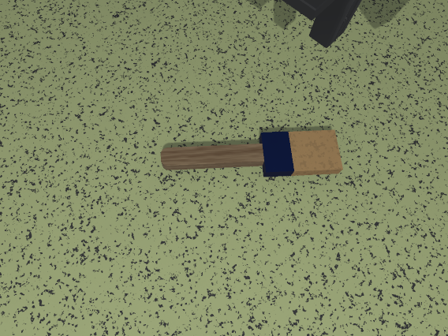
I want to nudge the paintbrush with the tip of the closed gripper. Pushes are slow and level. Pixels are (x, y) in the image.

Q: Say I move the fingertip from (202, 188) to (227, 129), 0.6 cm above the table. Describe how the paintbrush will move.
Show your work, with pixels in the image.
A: In the image, it goes mostly up.
The center of mass is at (263, 154).
The push's line passes left of the center of mass.
Pushing up, left of the center of mass, turns it clockwise.
Answer: It slides, and turns clockwise by about 30° (seen from above).
